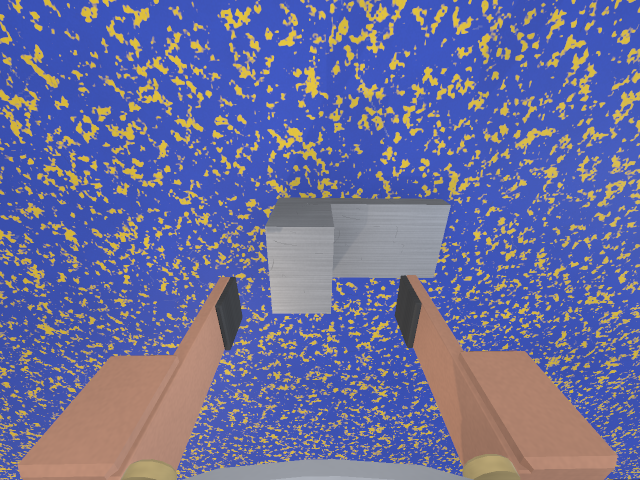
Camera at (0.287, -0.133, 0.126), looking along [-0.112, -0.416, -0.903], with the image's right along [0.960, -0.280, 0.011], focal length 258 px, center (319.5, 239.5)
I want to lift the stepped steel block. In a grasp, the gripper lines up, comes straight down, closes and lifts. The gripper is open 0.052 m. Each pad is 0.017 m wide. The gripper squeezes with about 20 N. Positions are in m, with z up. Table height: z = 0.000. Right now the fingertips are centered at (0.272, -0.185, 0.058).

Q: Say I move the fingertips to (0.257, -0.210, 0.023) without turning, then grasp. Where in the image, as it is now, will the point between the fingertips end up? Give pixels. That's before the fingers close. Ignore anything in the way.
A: (303, 298)

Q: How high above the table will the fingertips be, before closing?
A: 0.023 m

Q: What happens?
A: It's held firmly, and lifts cleanly.
